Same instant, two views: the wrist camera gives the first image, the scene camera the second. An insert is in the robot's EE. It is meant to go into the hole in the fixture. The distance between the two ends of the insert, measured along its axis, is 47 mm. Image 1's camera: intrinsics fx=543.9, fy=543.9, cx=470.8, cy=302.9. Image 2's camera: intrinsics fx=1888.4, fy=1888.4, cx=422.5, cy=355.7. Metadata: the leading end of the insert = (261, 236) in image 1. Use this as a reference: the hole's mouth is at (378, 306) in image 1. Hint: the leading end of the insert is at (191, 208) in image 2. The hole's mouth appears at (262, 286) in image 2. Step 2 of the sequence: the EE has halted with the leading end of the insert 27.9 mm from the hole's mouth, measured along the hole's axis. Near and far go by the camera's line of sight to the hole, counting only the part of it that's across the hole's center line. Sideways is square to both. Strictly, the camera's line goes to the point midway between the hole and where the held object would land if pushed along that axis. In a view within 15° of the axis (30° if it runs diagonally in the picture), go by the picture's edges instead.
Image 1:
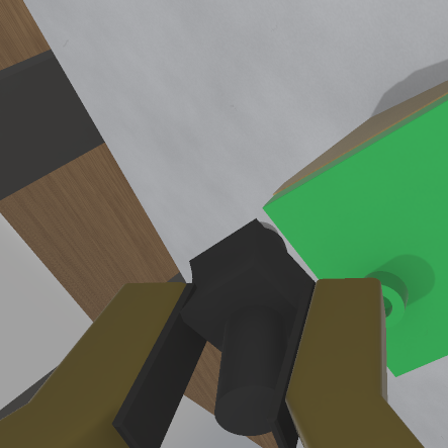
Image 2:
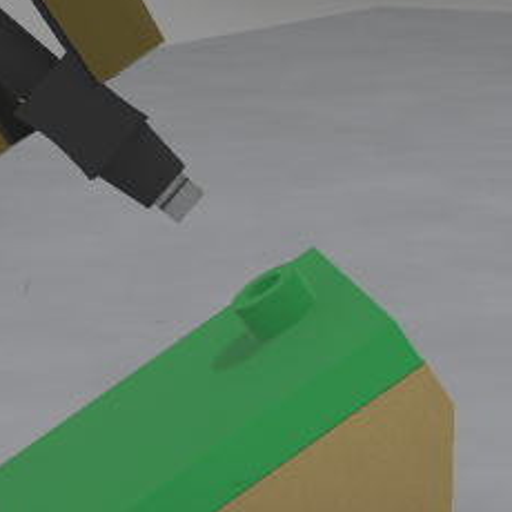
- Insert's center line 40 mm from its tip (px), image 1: (254, 374)
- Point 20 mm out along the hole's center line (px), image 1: (362, 352)
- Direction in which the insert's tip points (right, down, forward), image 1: [-0.28, -0.56, 0.78]
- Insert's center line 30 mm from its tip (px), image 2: (44, 82)
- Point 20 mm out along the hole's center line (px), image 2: (201, 197)
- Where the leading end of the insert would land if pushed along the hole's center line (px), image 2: (287, 345)
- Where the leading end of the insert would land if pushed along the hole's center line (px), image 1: (305, 186)
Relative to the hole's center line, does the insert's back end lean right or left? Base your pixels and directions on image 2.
Left
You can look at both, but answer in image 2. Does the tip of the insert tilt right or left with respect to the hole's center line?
Right
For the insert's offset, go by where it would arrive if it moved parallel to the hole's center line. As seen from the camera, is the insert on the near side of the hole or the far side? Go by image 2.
near
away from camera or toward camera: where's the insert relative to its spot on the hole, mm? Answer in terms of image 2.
toward camera, 36 mm
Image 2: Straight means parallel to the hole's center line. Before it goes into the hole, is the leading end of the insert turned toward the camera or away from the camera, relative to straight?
toward
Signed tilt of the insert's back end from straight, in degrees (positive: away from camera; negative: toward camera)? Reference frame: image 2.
+12°
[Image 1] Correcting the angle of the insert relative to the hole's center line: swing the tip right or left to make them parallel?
Right
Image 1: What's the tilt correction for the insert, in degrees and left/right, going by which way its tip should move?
18° right
